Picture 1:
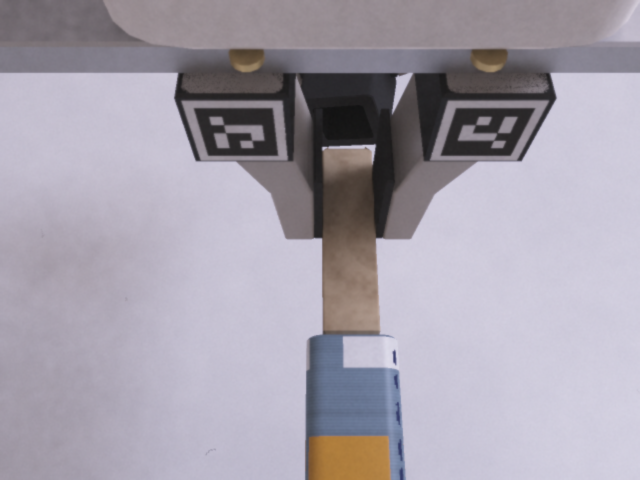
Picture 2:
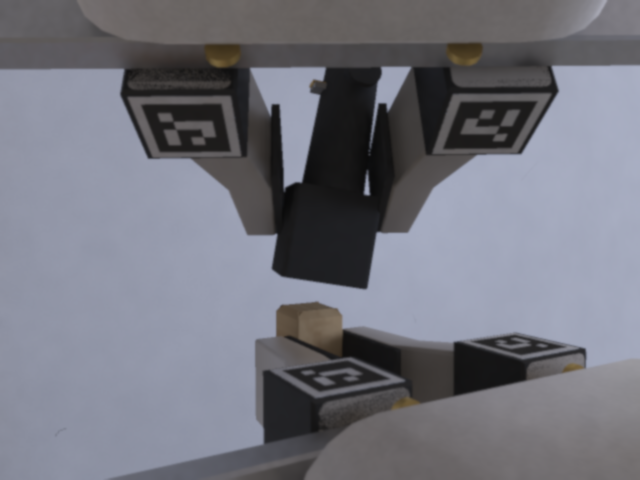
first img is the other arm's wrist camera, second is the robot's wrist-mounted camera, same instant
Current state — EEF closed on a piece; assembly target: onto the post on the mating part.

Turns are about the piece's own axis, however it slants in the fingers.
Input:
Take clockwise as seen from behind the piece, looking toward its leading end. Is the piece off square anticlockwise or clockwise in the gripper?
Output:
anticlockwise
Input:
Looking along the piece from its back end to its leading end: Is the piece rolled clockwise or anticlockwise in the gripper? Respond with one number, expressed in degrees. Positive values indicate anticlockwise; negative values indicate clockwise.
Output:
9
